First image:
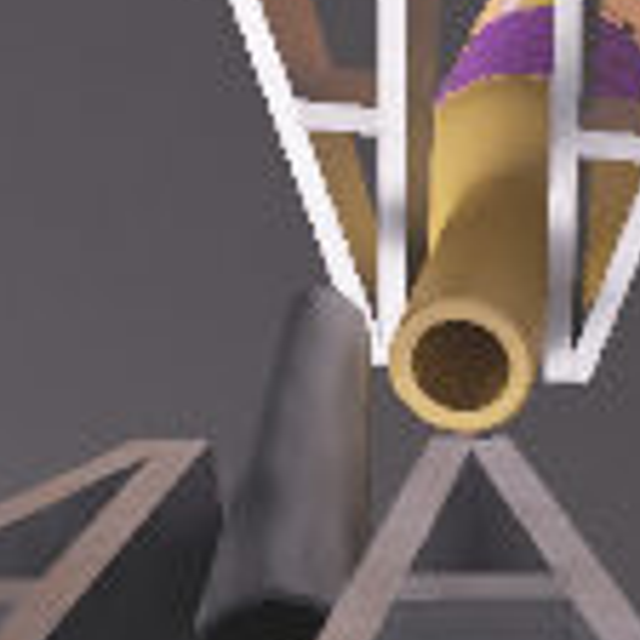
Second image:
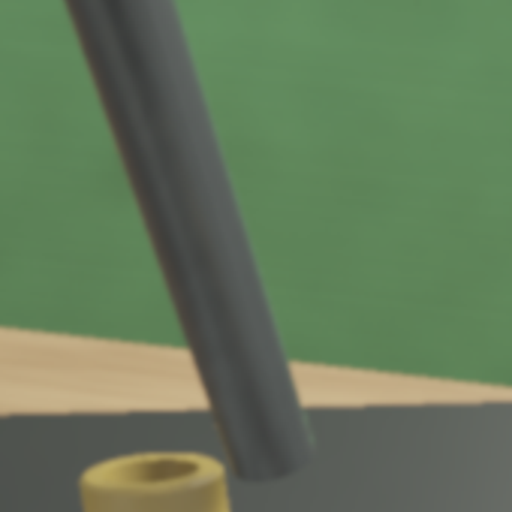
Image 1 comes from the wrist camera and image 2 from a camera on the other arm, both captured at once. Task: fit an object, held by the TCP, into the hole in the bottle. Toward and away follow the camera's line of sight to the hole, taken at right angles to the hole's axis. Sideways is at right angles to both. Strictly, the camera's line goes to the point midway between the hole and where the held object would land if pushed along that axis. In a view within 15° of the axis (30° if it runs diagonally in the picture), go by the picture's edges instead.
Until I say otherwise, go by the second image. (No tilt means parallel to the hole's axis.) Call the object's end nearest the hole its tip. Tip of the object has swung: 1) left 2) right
2
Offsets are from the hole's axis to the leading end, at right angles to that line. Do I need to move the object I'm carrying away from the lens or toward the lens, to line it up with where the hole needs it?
I need to move it away from the lens.
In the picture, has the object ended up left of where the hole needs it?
No
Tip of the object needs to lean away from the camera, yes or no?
No
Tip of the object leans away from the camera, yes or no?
Yes
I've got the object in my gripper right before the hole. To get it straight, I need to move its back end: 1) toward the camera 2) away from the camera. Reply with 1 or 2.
2
